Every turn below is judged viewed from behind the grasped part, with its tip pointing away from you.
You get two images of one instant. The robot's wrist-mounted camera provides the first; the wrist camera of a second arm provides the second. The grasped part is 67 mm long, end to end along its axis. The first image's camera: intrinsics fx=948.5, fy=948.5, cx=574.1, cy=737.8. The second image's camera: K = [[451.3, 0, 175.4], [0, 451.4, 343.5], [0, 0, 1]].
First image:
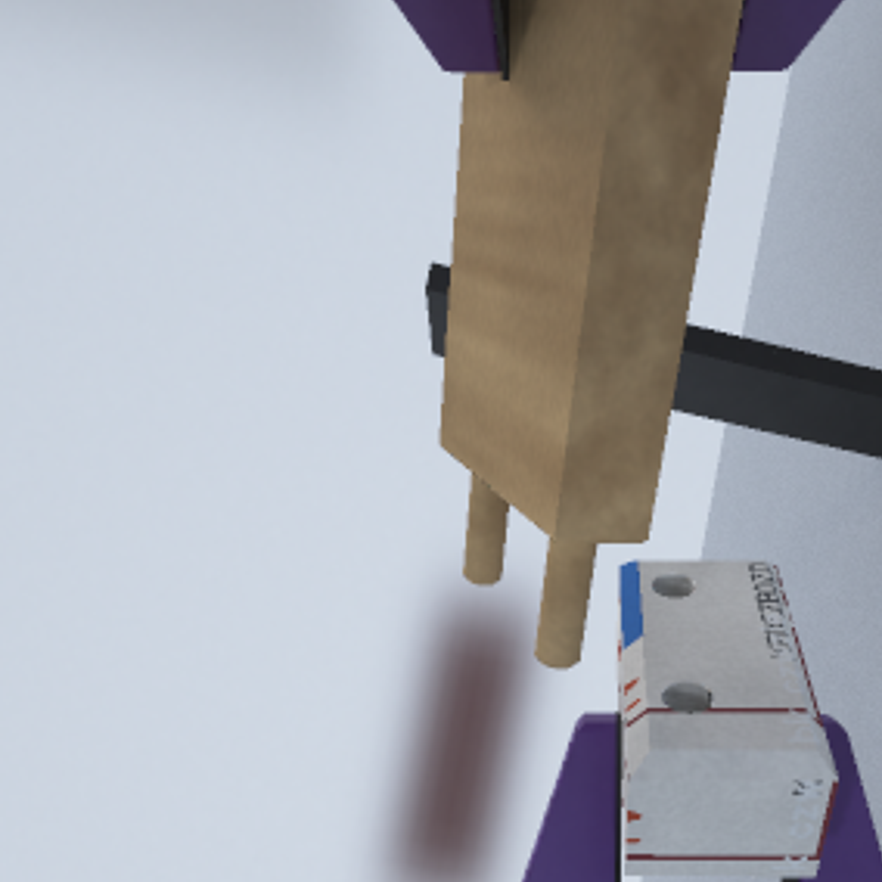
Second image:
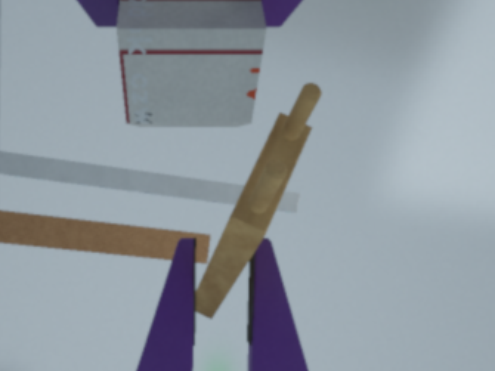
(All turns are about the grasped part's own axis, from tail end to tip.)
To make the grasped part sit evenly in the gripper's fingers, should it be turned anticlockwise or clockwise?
clockwise
